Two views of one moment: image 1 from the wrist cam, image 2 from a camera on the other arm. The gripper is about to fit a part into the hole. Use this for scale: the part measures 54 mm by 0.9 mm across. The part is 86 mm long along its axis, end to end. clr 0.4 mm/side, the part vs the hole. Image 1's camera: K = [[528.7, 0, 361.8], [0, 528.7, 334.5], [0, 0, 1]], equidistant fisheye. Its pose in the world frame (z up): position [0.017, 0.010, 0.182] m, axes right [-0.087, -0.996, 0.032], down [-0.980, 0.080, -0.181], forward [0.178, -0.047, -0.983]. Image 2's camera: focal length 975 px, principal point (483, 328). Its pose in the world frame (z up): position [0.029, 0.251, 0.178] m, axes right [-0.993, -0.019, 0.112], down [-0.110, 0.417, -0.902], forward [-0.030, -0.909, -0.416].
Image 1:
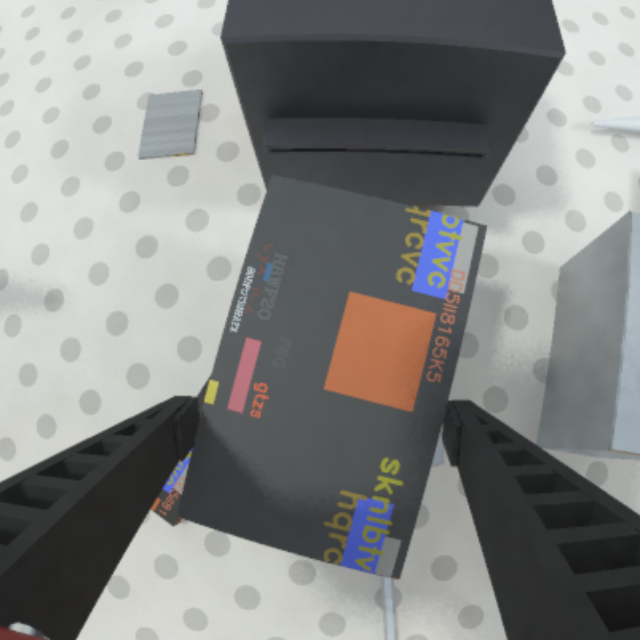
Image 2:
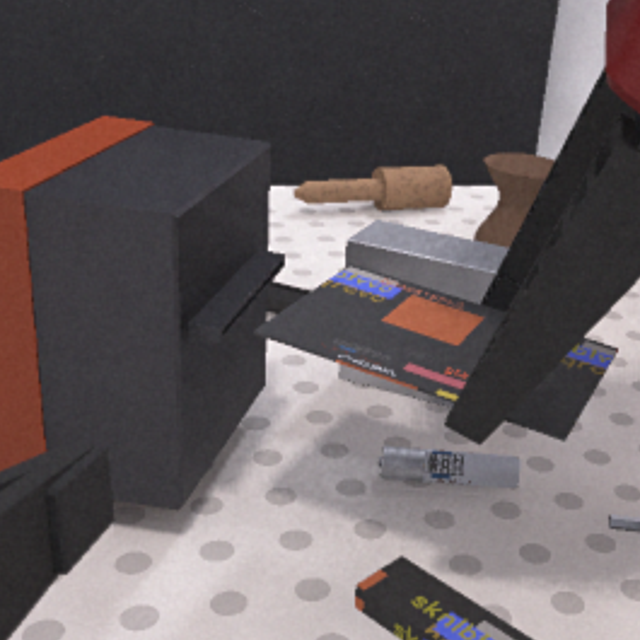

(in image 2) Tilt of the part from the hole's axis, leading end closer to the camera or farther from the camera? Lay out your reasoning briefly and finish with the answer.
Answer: If it were straight, the part would be seen about 77° from end-on
It's seen about 65° from end-on
Its tail end leans 77 - 65 = 12° closer to the camera, so its leading end points farther from the camera
Final answer: Farther
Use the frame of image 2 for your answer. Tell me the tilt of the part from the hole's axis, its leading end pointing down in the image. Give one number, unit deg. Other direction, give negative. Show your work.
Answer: Leading end at (305, 295)
50 mm back along its center line: (467, 349)
If it were straight, that would be at (480, 321)
The difference has a component of 28.6 px down in the image
At about 3.63 px/mm, that's 28.6 / 3.63 = 7.9 mm
Its tail end leans asin(7.9 / 50) = 9° that way, so its leading end points up in the image
Final answer: -9
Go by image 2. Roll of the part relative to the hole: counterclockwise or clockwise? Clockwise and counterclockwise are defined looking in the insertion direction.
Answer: Counterclockwise
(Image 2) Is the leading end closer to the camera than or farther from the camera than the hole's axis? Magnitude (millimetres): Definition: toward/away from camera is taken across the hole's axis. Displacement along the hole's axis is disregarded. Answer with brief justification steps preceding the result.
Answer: Image 2: leading end at (305, 295), hole at (255, 294)
Image 1: leading end at (378, 198), hole at (377, 150)
Let g be the gap along the axis, d the offset away from image 2's camera, and s the offset downward in image 2
s ≈ -1.8 mm
In image 2 it looks 13.6 mm out along the axis: 0.96 g + 0.28 d = 13.6
In image 1 it looks 0.1 mm across the axis (right is positive): 0.88 d - 0.47 s = 0.1
Solving: g = 14.4 mm, d = -0.8 mm
Final answer: 0.8 mm closer
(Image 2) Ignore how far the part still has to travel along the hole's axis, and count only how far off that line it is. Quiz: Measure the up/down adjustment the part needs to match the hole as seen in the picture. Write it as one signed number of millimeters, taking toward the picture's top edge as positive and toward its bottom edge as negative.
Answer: -1.8 mm
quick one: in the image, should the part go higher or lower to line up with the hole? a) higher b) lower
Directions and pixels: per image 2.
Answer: b
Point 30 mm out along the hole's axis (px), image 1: (378, 261)
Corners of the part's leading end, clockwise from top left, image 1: (277, 174), (482, 223), (481, 225), (278, 176)
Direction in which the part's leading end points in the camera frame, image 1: [0.25, -0.96, 0.12]
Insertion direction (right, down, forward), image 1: [0.00, -0.98, 0.18]
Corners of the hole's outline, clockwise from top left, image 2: (283, 260), (283, 265), (223, 335), (223, 330)
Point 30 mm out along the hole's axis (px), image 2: (359, 310)
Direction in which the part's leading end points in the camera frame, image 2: [-0.92, -0.30, 0.25]
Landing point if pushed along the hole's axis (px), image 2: (256, 288)
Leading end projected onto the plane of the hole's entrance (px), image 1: (378, 147)
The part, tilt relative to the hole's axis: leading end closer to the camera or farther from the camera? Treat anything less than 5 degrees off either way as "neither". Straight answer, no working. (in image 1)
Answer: neither
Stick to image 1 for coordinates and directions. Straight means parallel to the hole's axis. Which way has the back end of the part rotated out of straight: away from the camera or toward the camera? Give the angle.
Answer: Away from the camera, 3°
